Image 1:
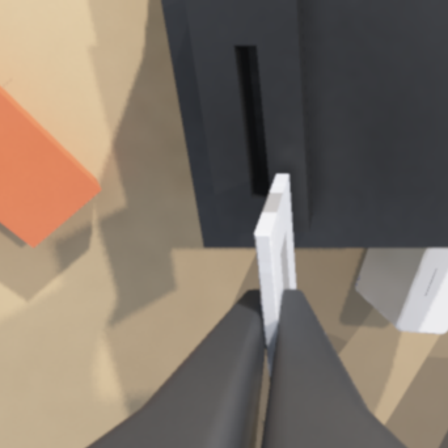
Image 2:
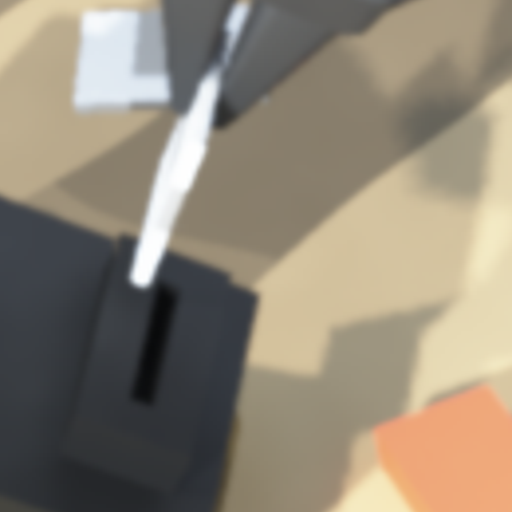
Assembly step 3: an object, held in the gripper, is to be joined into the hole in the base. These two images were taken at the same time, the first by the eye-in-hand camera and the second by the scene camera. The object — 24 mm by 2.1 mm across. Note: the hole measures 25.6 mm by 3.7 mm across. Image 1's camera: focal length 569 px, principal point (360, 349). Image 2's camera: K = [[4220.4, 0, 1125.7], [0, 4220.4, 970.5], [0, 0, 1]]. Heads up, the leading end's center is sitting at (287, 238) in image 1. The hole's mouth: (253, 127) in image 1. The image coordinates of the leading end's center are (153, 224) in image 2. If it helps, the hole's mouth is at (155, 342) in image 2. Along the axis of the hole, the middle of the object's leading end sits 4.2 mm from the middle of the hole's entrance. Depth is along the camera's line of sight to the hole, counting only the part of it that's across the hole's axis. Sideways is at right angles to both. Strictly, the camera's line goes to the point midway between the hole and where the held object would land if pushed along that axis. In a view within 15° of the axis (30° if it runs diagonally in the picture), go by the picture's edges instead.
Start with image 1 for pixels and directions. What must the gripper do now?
Tilt the object's rear end 5.0° farther from the camera, pivoting on its leading end. Move the object 12 mm left and 15 mm closer to the camera. Then slide it straight in.
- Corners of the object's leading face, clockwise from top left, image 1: (276, 173), (288, 173), (296, 296), (286, 296)
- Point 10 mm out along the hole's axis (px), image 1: (244, 143)
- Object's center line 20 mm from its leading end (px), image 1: (277, 282)
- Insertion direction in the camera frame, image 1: [0.00, -0.58, 0.82]
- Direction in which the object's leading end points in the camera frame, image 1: [-0.04, -0.51, 0.86]
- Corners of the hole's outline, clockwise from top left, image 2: (157, 279), (181, 287), (153, 407), (129, 398)
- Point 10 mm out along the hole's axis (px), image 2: (176, 298)
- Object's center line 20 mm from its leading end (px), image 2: (189, 139)
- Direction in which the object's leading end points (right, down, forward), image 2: [-0.43, 0.49, 0.76]
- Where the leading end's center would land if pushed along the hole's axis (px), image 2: (145, 243)
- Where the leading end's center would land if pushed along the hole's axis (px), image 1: (289, 229)

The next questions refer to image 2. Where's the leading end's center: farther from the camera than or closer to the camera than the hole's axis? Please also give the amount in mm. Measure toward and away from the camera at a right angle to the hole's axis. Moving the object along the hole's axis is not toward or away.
18 mm farther

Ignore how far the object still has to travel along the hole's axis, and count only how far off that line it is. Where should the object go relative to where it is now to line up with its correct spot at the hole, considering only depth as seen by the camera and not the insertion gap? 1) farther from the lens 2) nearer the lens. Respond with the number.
2

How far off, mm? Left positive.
7 mm

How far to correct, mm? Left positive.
-7 mm
